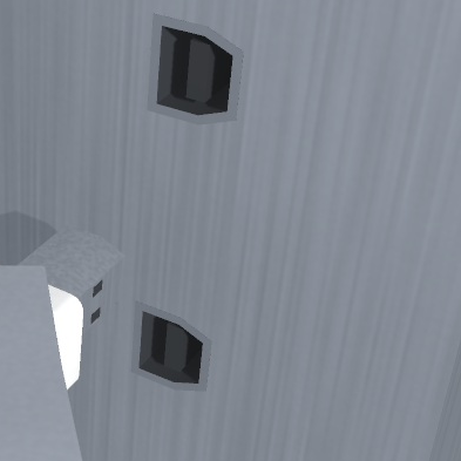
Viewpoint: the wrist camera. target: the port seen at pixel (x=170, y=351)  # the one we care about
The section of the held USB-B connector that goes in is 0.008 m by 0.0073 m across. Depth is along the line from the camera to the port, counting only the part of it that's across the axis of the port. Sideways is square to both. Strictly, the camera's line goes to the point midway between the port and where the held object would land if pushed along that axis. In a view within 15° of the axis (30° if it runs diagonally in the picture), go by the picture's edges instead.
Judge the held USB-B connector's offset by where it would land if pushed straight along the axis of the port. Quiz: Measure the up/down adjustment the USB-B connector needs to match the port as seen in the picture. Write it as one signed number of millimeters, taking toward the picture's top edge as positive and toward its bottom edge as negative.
-13.0 mm
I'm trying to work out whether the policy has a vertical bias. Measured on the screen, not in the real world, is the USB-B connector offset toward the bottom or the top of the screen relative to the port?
Top
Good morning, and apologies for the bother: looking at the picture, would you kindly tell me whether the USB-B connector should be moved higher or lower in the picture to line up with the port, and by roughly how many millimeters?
Lower, by 13.0 mm
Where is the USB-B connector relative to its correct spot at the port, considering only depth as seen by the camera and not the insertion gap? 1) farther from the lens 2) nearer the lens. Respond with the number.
2
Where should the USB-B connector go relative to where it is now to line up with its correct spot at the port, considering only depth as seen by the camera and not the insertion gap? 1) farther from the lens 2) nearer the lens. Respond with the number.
1
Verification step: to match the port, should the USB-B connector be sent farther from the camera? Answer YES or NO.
YES
